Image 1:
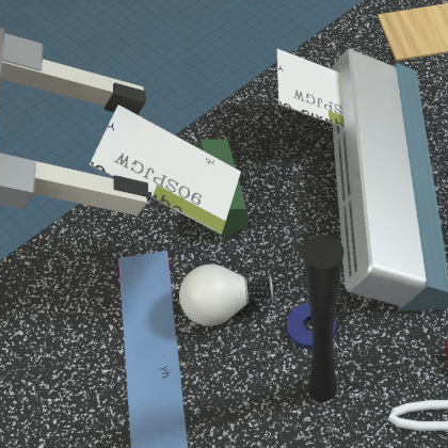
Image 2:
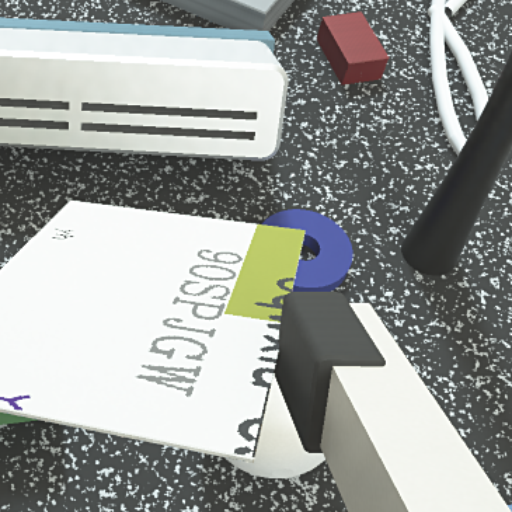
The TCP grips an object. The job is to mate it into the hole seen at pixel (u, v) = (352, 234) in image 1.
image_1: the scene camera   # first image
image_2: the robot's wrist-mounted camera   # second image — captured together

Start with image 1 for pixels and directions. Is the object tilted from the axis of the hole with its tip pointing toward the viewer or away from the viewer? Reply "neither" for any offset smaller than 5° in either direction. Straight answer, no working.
toward
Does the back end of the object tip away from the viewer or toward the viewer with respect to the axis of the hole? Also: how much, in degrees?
away, 9°
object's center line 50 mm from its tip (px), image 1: [158, 162]
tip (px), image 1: [231, 201]
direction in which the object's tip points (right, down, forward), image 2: [0.30, -0.36, 0.88]
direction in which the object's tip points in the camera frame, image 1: [0.84, 0.48, 0.26]
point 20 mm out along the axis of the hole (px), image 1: [326, 226]
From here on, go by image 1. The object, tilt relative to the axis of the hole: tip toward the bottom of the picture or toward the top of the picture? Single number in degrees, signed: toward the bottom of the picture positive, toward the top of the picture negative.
+11
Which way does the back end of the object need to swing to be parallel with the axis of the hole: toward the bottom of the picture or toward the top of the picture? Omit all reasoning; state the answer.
down
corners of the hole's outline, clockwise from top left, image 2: [81, 102], [257, 111], [256, 120], [81, 110]
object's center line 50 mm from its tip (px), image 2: [125, 310]
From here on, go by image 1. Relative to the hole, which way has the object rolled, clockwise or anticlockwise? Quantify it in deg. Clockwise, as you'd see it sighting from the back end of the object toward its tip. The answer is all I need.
anticlockwise, 1°
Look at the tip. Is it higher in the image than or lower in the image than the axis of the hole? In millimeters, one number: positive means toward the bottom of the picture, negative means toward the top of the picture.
+2
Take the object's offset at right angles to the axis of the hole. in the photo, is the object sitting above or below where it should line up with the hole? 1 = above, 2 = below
2
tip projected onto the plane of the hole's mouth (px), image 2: [172, 117]
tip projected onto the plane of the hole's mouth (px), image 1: [351, 238]
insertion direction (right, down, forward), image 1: [0.86, 0.30, 0.42]
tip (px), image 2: [183, 216]
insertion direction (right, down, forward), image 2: [0.06, -0.39, 0.92]
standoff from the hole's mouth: 86 mm
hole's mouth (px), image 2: [168, 111]
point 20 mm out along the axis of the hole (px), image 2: [170, 128]
